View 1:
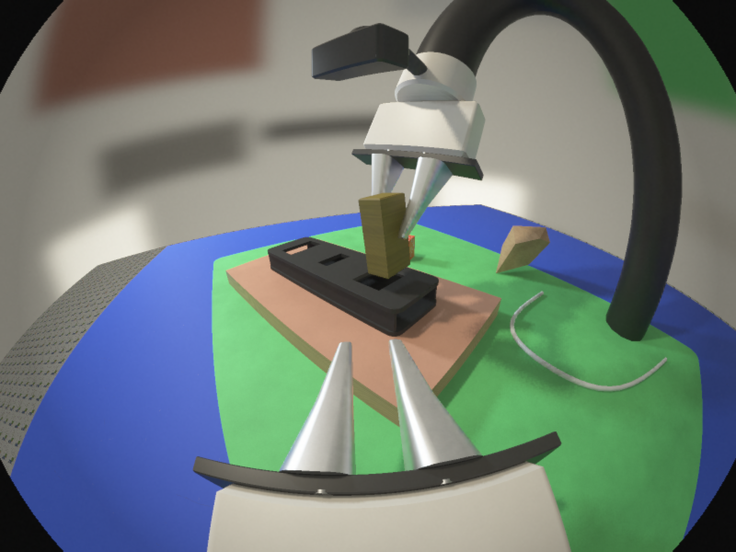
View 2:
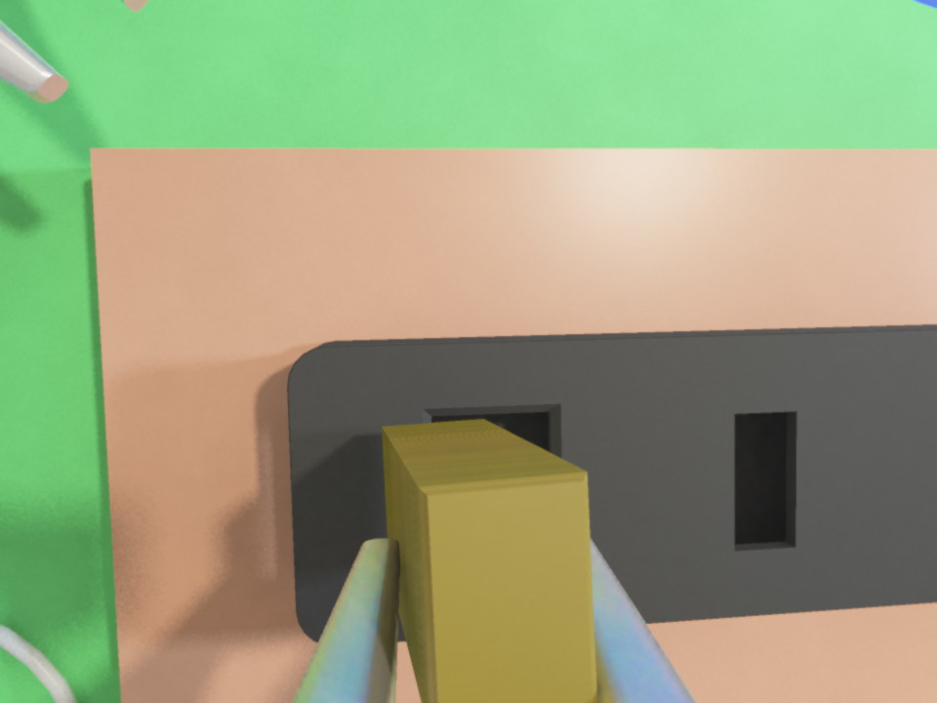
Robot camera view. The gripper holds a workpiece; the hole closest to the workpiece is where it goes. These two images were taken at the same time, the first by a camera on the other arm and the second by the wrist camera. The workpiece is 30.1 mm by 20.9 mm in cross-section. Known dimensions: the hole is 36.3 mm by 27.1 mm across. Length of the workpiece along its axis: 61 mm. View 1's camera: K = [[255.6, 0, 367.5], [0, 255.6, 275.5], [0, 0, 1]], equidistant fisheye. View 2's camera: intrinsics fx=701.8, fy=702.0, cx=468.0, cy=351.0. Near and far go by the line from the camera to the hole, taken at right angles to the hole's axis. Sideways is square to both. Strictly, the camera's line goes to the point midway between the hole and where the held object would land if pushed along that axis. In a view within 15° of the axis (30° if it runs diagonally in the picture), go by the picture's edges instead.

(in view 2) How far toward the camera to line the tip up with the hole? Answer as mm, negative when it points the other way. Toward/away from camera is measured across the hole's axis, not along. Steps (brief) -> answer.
View 2: tip at [436, 495], hole at [494, 495]
View 1: tip at [389, 269], hole at [380, 276]
Let g be the gap along the axis, d the offset away from view 2's camera, and s the offset to the right in view 2
s ≈ -11.5 mm
In view 2 it looks -5.8 mm out along the axis: 0.3 g + 0.95 d + 0.12 s = -5.8
In view 1 it looks 5.5 mm out along the axis: 0.9 g + 0.42 d + 0.16 s = 5.5
Solving: g = 12.1 mm, d = -8.5 mm
So: -8.5

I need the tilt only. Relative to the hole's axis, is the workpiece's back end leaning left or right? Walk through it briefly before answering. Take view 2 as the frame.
Tip at [436, 495]
50 mm back along its center line: [490, 574]
If it were straight, that would be at [459, 593]
The difference has a component of 36.0 px right
At about 7.47 px/mm, that's 36.0 / 7.47 = 4.8 mm
Its back end leans asin(4.8 / 50) = 6° that way, so its tip points left
So: right

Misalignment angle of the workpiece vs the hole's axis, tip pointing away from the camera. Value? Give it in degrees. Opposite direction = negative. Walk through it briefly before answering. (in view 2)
Tip at [436, 495]
50 mm back along its center line: [490, 574]
If it were straight, that would be at [459, 593]
The difference has a component of 4.1 px toward the camera
At about 7.17 px/mm, that's 4.1 / 7.17 = 0.6 mm
Its back end leans asin(0.6 / 50) = 1° that way, so its tip points away from the camera
So: 1

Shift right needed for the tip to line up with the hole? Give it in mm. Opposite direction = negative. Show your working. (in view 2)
Tip at [436, 495], hole at [494, 495]
Gap along the axis ≈ 12.2 mm
Pushed straight in, it lands at [432, 480]
Its miss has a component of 51.7 px left
Scale that way ≈ 4.49 px/mm
Offset = 51.7 / 4.49 = 11.5 mm
So: 11.5

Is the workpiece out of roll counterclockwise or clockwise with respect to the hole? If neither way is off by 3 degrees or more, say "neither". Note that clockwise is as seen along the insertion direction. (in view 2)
neither

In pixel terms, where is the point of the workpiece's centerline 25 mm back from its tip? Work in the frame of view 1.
[386, 240]

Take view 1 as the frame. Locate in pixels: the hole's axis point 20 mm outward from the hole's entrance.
[380, 255]

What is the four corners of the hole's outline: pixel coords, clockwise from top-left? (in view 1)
[355, 279], [382, 266], [404, 274], [378, 289]

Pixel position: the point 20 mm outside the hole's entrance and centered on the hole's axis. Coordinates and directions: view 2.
[509, 522]

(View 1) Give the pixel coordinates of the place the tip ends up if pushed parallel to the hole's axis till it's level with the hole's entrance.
[389, 282]

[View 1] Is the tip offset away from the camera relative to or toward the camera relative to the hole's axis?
toward
